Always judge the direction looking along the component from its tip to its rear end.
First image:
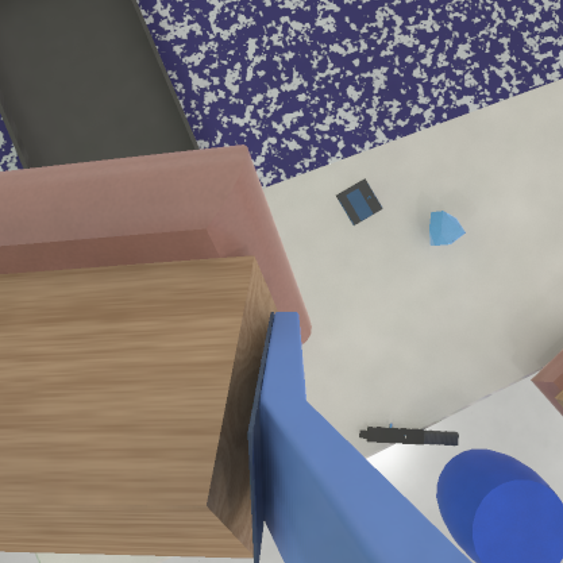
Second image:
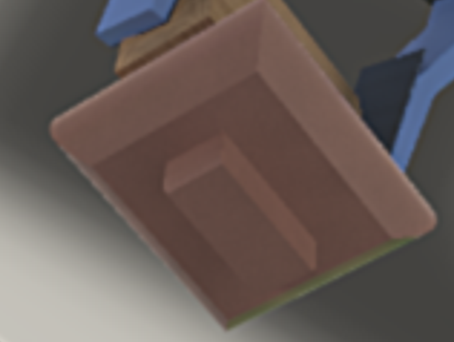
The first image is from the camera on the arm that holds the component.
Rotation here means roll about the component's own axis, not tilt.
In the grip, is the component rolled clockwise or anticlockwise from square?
Clockwise
